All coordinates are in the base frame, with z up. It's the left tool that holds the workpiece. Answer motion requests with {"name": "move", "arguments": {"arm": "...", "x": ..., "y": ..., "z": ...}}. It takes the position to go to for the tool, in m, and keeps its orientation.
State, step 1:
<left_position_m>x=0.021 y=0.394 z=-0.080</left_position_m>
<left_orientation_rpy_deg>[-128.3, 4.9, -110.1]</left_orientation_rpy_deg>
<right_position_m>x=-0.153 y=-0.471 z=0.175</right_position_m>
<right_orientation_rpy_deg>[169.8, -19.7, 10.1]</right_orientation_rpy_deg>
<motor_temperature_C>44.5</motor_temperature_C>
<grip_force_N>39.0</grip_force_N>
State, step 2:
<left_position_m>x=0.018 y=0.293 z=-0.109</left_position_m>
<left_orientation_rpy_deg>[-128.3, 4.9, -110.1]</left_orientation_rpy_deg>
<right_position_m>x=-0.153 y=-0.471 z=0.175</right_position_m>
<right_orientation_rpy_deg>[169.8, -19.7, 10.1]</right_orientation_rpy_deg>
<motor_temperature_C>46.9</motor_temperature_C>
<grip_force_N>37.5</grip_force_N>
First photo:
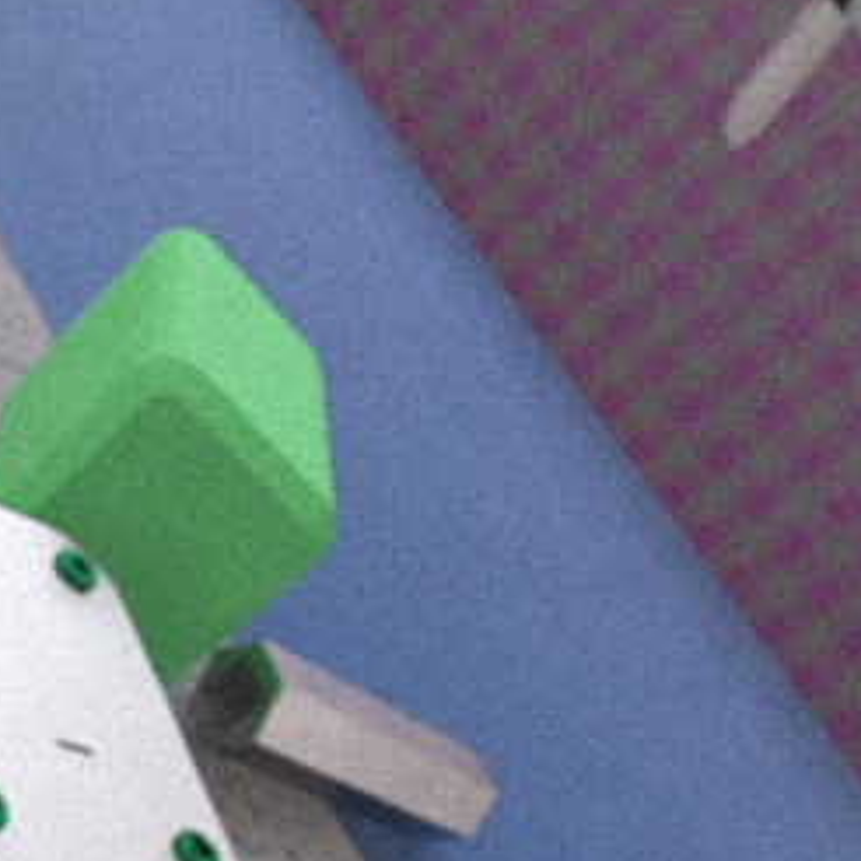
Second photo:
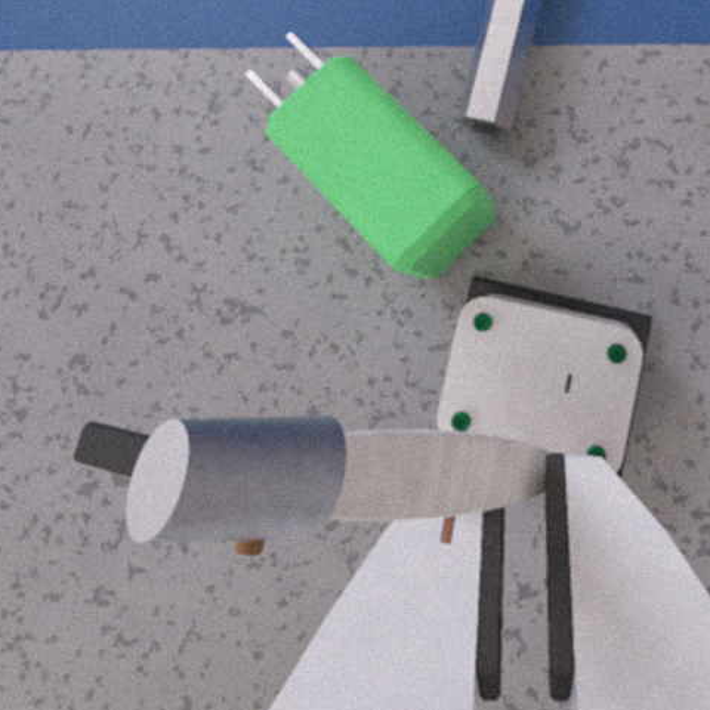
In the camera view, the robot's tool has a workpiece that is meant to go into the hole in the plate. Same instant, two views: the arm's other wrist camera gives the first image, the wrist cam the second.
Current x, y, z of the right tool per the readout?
x=-0.153 y=-0.471 z=0.175
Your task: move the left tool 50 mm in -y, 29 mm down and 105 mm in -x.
{"name": "move", "arguments": {"arm": "left", "x": -0.087, "y": 0.243, "z": -0.138}}
